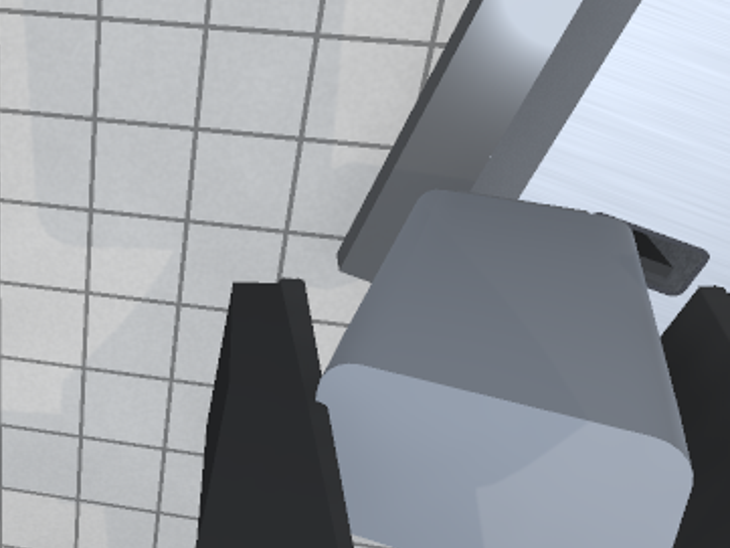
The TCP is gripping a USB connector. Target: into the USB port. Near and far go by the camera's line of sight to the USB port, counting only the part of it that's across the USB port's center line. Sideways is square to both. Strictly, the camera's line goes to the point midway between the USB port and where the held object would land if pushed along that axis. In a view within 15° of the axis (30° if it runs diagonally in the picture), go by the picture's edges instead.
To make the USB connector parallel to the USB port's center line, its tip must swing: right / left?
Left
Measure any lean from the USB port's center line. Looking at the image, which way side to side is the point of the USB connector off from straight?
Right
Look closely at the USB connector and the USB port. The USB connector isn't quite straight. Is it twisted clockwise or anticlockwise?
anticlockwise
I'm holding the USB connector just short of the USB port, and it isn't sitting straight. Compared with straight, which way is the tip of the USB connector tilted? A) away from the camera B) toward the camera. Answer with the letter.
A
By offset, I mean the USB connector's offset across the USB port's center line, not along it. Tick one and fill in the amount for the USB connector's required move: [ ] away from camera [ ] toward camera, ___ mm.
Away from camera, 16.2 mm
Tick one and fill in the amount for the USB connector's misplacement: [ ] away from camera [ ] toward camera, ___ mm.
Toward camera, 16.2 mm
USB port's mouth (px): (636,254)
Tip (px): (517,221)
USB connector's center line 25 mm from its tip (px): (504,307)
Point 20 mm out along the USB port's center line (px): (715,357)
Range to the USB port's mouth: 11.7 cm
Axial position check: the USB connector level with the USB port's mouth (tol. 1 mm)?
No
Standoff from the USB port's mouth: 10.0 mm
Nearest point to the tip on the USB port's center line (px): (671,301)
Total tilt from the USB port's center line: 18 degrees
